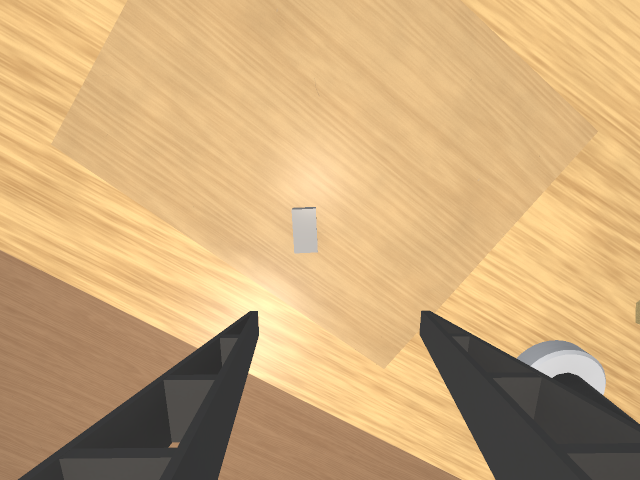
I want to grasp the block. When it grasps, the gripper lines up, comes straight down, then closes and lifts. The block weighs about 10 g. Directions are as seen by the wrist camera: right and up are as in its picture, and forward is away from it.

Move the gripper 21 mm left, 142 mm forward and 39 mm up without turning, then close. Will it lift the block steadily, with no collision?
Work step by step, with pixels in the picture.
Open fingertips: [266, 234] and [343, 234]
Their height above the table: 16 mm
Way in: clear.
Between the pads: nothing. They close 3 mm short of it.
Answer: No.

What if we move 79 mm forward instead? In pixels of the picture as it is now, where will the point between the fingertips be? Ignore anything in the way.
[332, 291]

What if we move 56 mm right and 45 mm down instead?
[472, 429]

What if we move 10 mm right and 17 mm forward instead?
[358, 313]

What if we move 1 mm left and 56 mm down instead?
[337, 456]
